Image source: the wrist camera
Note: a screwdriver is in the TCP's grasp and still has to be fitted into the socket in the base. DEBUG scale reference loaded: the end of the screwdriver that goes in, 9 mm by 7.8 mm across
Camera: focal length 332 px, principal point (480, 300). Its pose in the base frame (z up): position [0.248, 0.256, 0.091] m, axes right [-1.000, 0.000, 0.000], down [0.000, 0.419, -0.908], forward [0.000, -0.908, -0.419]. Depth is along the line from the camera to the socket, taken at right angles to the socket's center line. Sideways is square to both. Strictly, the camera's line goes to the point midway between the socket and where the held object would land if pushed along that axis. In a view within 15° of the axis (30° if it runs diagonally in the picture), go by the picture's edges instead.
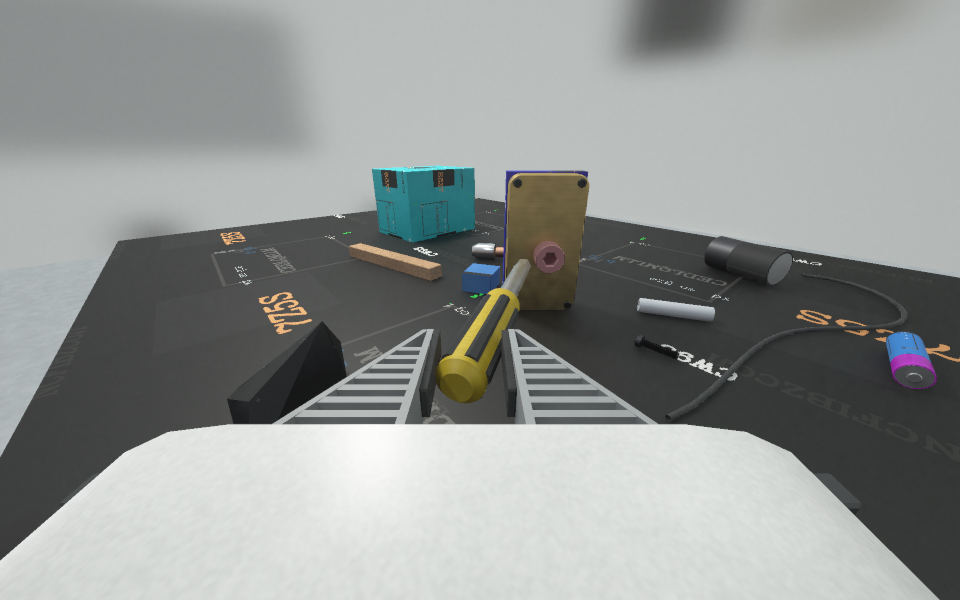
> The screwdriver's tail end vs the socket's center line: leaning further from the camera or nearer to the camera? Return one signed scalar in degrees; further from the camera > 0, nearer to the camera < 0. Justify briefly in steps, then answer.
Tip at (523, 265)
50 mm back along its center line: (505, 298)
If it were straight, that would be at (536, 300)
The difference has a component of 14.3 px nearer to the camera
At about 2.0 px/mm, that's 14.3 / 2.0 = 7.2 mm
Its tail end leans asin(7.2 / 50) = 8° that way, so its tip points further from the camera
So: -8

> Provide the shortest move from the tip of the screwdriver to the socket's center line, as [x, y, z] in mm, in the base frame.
[-23.3, 0.0, -7.9]

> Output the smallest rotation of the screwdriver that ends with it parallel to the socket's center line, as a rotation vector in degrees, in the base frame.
[0, 0, 16]

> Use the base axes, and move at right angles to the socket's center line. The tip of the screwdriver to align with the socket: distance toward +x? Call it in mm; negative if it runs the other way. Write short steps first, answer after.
Move to the right ≈ 16.5 mm, along [-0.87, 0.00, 0.49]
Move further from the camera ≈ 18.2 mm, along [-0.49, 0.00, -0.87]
x: 16.5 × -0.87 + 18.2 × -0.49 = -23.3 mm
So: -23.3

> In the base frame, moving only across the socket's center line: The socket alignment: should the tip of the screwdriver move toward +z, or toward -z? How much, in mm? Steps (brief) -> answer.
Move to the right ≈ 16.5 mm, along [-0.87, 0.00, 0.49]
Move further from the camera ≈ 18.2 mm, along [-0.49, 0.00, -0.87]
z: 16.5 × 0.49 + 18.2 × -0.87 = -7.7 mm
So: -z, 7.7 mm

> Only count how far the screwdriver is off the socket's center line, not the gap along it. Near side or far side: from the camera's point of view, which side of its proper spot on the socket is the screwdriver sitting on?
Near side

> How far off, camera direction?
18.2 mm too close to the camera.

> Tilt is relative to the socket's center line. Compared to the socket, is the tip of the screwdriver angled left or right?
Right.

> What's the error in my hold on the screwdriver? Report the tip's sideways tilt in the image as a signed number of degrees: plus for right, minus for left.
14°
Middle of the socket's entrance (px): (550, 259)
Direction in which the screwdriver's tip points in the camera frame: [0.28, -0.40, 0.87]
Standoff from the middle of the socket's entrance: 35.0 mm
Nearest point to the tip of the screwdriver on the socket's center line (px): (561, 277)
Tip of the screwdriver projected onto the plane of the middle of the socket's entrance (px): (517, 248)
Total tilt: 16 degrees
